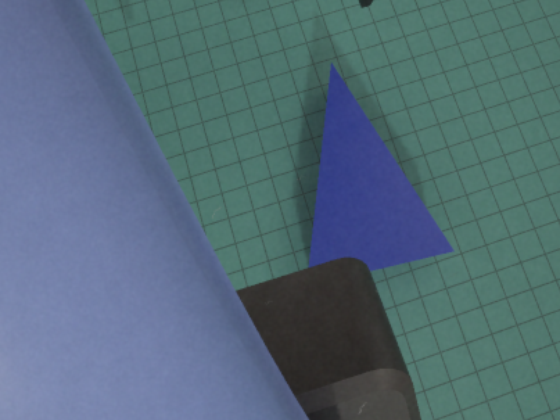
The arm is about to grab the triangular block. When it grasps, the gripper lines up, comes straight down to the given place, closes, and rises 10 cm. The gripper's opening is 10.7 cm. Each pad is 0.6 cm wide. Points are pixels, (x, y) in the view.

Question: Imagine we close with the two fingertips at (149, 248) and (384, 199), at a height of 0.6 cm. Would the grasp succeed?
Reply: No
